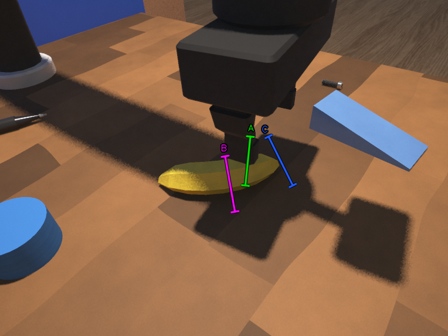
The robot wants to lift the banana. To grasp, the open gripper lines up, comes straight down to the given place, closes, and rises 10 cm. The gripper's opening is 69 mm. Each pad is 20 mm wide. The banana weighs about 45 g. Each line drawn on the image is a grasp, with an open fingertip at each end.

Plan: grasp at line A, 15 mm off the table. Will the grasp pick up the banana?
No
